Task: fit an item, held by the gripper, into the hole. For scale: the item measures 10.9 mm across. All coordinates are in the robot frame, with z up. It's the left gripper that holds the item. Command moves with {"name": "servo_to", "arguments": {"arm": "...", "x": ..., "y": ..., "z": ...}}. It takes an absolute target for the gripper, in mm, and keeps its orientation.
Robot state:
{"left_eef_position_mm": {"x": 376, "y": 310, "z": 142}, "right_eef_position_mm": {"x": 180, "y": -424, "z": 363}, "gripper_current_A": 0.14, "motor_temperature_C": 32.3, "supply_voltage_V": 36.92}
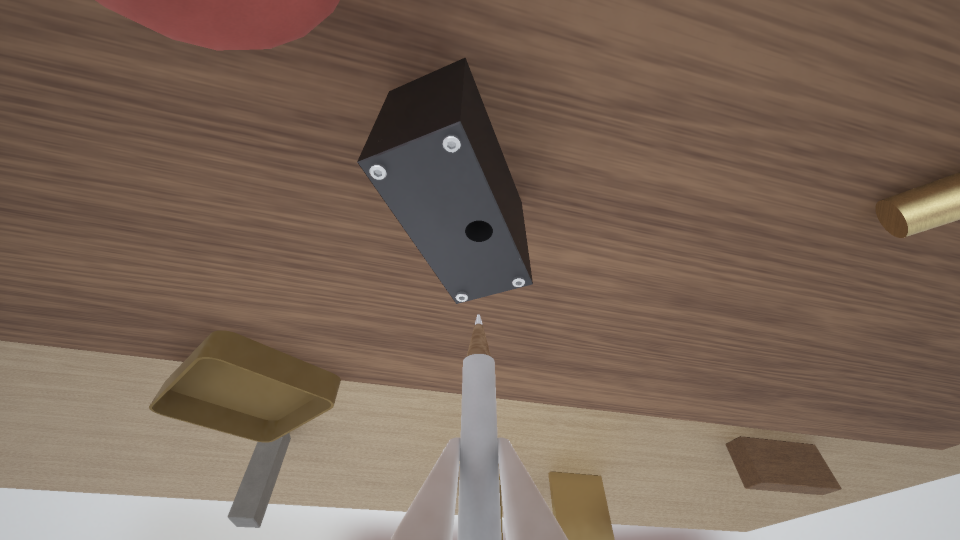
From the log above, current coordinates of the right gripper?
{"x": 180, "y": -424, "z": 363}
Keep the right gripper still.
{"name": "servo_to", "arguments": {"arm": "right", "x": 180, "y": -424, "z": 363}}
